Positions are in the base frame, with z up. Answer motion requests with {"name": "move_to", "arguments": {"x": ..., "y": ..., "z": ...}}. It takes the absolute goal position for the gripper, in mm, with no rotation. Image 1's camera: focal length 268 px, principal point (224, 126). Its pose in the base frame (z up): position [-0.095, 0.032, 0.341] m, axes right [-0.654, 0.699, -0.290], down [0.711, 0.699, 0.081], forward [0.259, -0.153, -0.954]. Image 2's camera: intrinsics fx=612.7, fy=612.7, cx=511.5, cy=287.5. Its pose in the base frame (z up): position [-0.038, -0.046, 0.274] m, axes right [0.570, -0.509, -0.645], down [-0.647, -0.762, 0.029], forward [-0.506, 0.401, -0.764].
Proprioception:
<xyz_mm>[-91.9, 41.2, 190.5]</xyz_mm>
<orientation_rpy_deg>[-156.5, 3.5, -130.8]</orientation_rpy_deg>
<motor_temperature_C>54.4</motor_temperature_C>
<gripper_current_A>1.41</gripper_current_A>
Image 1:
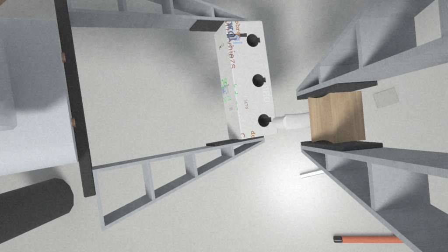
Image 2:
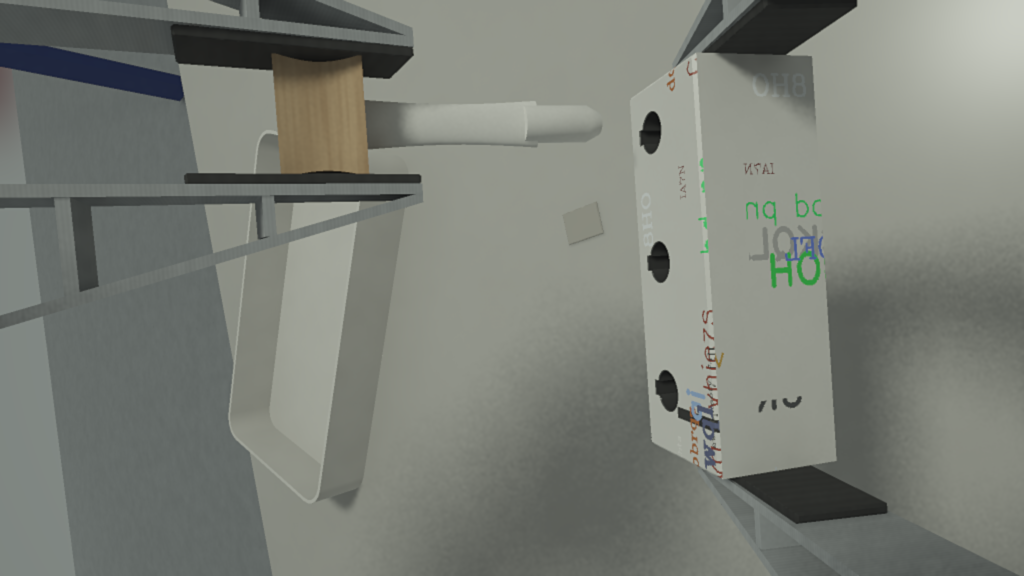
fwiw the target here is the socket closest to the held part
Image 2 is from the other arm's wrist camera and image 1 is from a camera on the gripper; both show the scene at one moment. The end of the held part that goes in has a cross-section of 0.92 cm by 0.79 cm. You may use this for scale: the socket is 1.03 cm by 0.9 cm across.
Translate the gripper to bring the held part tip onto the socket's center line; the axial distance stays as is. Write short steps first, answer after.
Now at [-91.9, 41.2, 190.5]
Move by [-0.3, -2.9, 1.1]
x: -91.9 - 0.3 = -92.2
y: 41.2 - 2.9 = 38.3
z: 190.5 + 1.1 = 191.6
=> {"name": "move_to", "arguments": {"x": -92.2, "y": 38.3, "z": 191.6}}
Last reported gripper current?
1.41 A
